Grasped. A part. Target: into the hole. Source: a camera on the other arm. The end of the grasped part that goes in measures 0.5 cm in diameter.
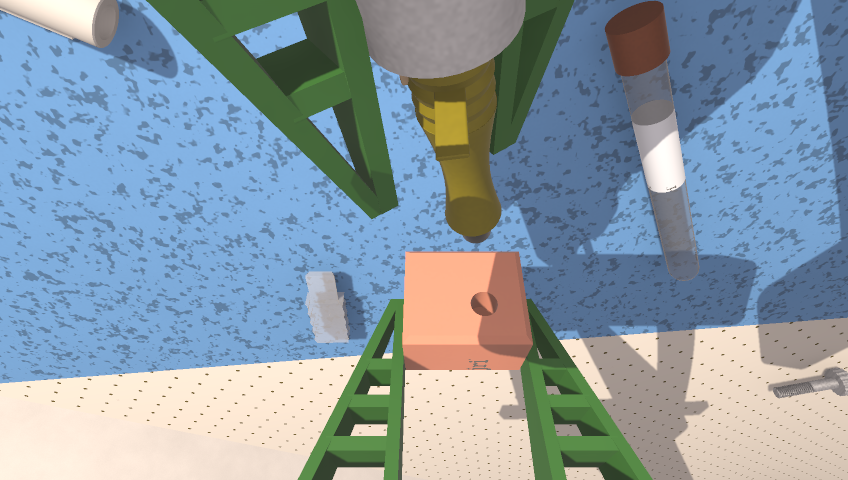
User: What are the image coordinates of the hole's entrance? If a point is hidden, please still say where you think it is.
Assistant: [484, 303]
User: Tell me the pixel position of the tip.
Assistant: [476, 231]
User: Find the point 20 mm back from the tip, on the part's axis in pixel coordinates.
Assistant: [464, 160]
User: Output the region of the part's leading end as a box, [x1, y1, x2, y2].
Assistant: [461, 218, 490, 244]
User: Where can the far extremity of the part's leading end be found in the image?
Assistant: [478, 218]
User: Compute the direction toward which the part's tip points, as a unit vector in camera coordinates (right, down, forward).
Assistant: [0.18, 0.41, 0.89]
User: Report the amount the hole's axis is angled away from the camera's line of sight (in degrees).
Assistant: 28
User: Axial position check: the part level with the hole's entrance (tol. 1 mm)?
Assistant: No
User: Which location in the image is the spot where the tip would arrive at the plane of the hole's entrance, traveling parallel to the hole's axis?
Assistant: [467, 284]
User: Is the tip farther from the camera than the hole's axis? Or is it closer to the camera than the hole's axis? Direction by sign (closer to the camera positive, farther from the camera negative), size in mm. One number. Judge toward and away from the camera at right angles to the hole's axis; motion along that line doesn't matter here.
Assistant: -3.7
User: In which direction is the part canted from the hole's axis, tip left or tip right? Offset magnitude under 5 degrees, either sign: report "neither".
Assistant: Right
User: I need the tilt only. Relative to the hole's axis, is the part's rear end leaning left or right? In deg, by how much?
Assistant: 8 degrees left
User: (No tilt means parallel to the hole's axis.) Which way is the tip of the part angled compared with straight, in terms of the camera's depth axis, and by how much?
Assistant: Away from the camera, 12°
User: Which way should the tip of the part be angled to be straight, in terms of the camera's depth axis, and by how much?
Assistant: Toward the camera, 12°
